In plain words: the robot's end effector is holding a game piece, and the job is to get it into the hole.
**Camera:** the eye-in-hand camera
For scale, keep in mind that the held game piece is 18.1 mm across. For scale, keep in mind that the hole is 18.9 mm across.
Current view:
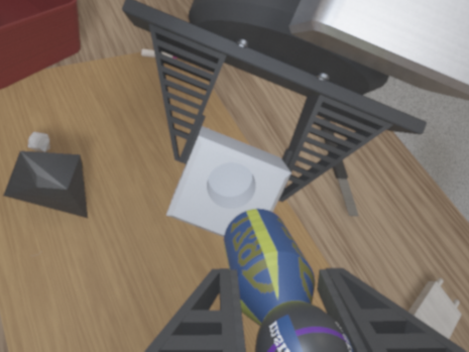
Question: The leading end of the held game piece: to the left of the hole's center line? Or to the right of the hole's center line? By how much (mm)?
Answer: Right, 4.8 mm
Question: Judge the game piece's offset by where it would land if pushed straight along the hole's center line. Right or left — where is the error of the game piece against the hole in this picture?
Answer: Right
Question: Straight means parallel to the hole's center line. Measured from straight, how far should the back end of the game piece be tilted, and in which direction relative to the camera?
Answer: 2.4°, toward the camera
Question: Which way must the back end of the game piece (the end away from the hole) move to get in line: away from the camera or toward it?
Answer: Toward it
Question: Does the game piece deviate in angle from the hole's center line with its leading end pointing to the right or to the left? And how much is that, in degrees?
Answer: Left, 6.2°
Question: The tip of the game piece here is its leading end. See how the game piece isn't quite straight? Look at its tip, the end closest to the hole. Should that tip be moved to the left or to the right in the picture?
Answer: Right
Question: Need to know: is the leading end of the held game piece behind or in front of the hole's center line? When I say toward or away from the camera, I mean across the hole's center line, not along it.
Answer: Behind
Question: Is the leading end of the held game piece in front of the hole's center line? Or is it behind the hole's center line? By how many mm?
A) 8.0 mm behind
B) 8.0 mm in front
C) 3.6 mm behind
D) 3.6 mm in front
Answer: C
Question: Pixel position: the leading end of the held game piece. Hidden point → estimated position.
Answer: (255, 236)
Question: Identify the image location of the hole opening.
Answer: (231, 186)
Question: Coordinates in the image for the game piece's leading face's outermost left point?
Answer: (225, 243)
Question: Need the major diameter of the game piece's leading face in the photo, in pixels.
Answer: 60 px
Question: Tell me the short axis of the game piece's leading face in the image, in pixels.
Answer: 53 px
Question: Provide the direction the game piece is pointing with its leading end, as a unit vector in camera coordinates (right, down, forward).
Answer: [-0.10, -0.17, 0.98]
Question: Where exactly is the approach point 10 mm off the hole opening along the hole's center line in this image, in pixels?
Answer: (232, 198)
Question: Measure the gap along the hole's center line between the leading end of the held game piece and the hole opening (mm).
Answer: 27.5 mm
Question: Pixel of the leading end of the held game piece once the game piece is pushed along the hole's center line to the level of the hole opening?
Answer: (245, 192)
